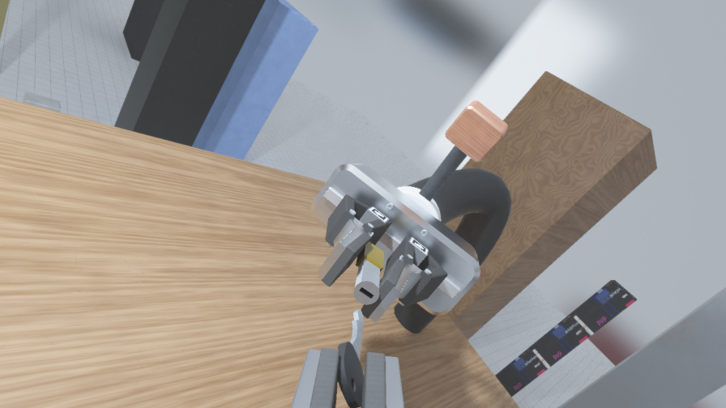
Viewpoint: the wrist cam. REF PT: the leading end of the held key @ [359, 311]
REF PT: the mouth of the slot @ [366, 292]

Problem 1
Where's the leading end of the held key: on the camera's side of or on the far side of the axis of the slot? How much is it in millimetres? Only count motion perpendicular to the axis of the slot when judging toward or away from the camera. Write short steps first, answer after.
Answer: Tip at [359, 311], slot at [366, 292]
Gap along the axis ≈ 23.1 mm
Pushed straight in, it lands at [362, 287]
Its miss has a component of 5.1 px towards the camera
Scale that way ≈ 1.8 px/mm
Offset = 5.1 / 1.8 = 2.8 mm
So: Camera's side, 2.8 mm
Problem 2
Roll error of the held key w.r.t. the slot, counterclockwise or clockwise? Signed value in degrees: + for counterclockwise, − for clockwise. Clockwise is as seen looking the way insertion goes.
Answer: -34
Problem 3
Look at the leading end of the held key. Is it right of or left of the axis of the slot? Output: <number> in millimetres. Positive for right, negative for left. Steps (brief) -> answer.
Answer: Tip at [359, 311], slot at [366, 292]
Gap along the axis ≈ 23.1 mm
Pushed straight in, it lands at [362, 287]
Its miss has a component of 4.4 px left
Scale that way ≈ 1.99 px/mm
Offset = 4.4 / 1.99 = 2.2 mm
So: -2.2
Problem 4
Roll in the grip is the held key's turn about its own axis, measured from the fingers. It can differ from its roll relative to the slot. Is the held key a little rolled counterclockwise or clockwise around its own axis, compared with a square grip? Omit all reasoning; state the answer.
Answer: Counterclockwise
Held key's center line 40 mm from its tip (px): [350, 376]
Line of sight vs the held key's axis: 31 degrees
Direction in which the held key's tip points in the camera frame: [0.06, -0.25, 0.97]
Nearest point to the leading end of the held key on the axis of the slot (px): [363, 318]
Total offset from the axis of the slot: 3.6 mm
